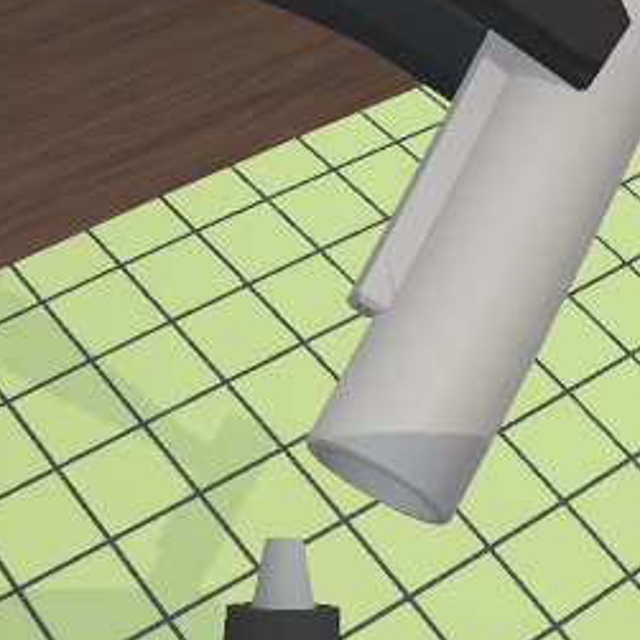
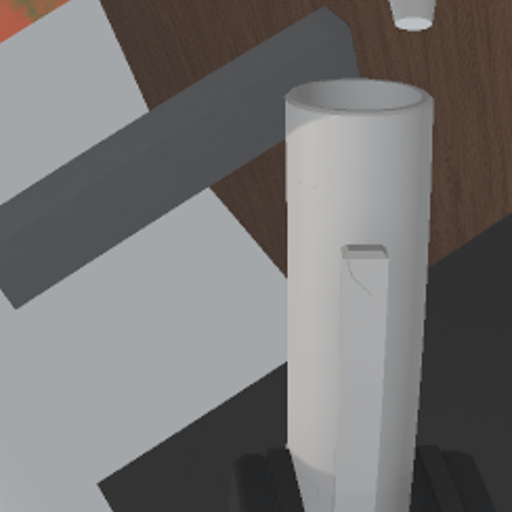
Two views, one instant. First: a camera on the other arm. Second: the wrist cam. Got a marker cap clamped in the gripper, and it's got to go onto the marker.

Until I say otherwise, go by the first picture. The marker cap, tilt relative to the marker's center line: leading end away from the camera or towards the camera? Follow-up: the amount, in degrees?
Towards, 10°
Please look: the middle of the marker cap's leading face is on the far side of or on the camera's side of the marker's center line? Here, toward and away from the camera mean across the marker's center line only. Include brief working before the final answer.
The first picture: leading end at [375, 484], marker at [284, 538]
The second picture: leading end at [359, 94], marker at [413, 23]
Let g be the gap along the axis, d the offset away from the first picture's camera, and s the offset to the right in the first picture
s ≈ 7.0 mm
In the first picture it looks 4.1 mm out along the axis: 1.0 g + 0.04 d = 4.1
In the second picture it looks -4.7 mm across the axis (right is positive): 0.93 d - 0.37 s = -4.7
Solving: g = 4.2 mm, d = -2.3 mm
Answer: Camera's side
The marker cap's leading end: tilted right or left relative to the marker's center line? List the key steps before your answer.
Leading end at [375, 484]
30 mm back along its center line: [543, 162]
If it were straight, that would be at [365, 95]
The difference has a component of 179.8 px right
At about 12.55 px/mm, that's 179.8 / 12.55 = 14.3 mm
Its tail end leans asin(14.3 / 30) = 28° that way, so its leading end points left
Answer: Left
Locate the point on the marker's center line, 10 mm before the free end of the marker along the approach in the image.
[284, 408]
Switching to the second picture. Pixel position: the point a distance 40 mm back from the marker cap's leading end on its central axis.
[348, 491]
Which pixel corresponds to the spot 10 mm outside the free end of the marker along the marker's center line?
[416, 145]
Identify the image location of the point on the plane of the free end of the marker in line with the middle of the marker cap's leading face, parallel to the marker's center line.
[358, 46]
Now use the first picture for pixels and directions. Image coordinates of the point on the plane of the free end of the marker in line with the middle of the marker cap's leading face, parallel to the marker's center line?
[375, 541]
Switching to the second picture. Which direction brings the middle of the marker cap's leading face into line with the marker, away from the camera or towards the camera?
Towards
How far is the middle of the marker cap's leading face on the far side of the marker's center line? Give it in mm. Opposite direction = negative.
5.7
